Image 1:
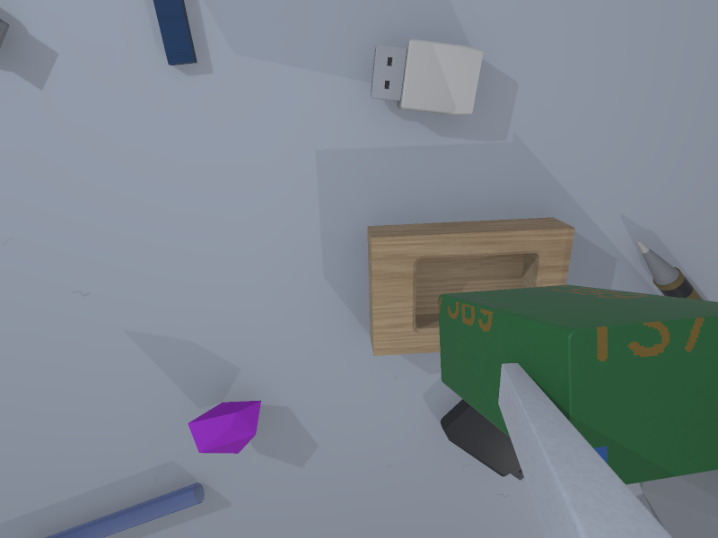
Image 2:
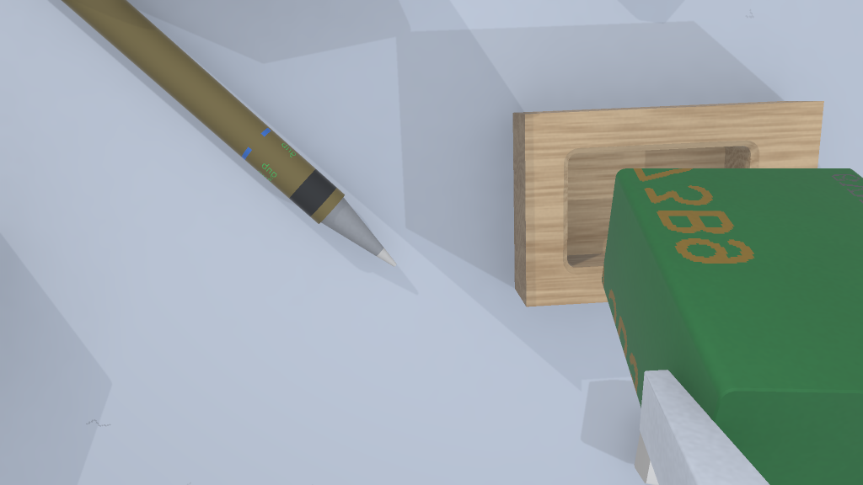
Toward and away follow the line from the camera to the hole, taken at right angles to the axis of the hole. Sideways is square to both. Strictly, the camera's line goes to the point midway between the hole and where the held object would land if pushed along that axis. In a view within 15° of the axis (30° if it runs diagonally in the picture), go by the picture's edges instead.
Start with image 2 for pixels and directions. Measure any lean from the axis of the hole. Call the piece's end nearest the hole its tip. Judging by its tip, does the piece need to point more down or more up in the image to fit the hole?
down
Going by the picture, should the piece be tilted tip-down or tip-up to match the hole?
tip-down
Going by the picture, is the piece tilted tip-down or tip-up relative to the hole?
tip-up
